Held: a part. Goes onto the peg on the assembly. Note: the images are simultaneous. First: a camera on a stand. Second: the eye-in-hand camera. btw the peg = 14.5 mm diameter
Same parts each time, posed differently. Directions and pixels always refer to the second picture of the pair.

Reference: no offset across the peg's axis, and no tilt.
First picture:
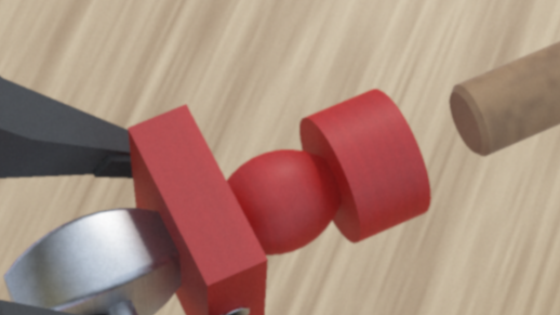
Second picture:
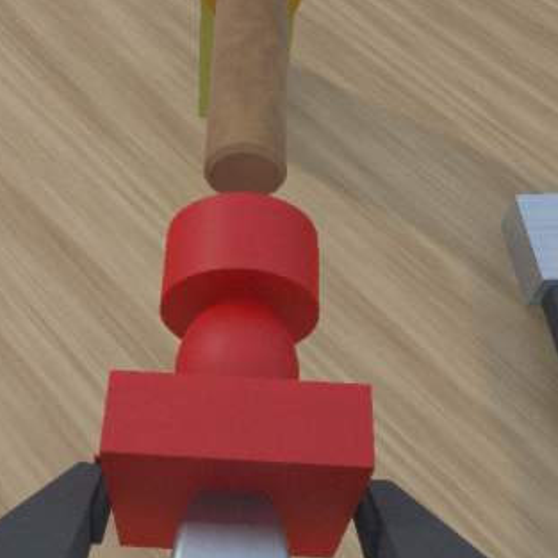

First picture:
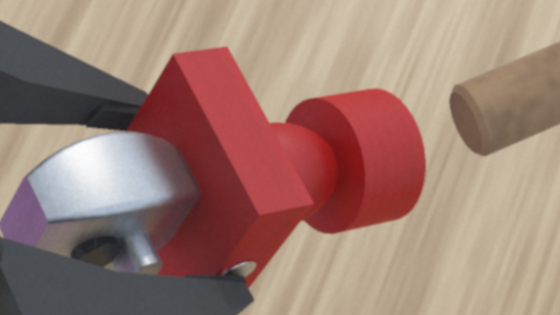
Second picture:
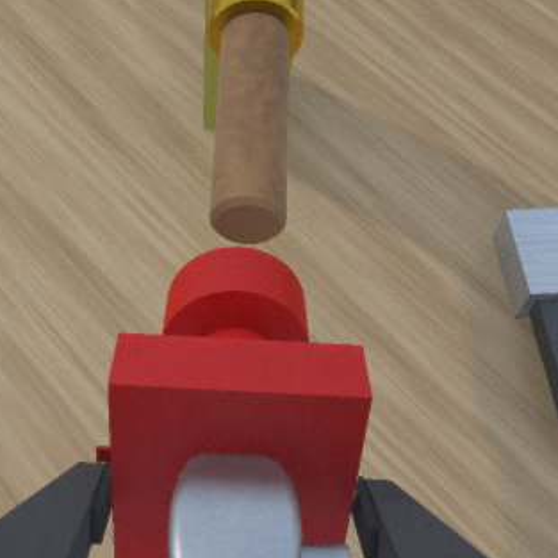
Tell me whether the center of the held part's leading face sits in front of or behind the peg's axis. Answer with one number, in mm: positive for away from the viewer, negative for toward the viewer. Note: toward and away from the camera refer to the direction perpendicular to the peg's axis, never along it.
2.0

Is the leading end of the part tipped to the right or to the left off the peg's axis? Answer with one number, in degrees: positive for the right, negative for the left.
-1.0

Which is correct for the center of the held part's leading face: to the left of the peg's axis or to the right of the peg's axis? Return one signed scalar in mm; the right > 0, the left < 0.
-1.6

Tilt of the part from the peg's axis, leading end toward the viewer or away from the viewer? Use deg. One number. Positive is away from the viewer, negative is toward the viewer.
25.7

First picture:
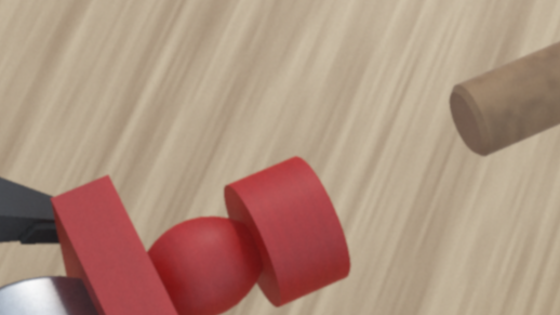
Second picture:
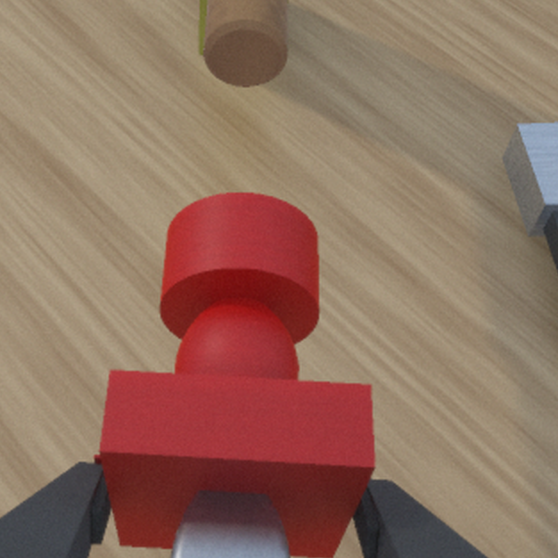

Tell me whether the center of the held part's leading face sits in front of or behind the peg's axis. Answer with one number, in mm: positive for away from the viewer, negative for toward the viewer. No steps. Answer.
12.0

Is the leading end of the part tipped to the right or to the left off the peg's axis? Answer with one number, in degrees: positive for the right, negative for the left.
0.0

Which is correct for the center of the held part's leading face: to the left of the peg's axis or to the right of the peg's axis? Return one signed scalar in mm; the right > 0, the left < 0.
0.8

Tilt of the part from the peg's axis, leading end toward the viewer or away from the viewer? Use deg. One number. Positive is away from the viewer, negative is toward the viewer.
0.0
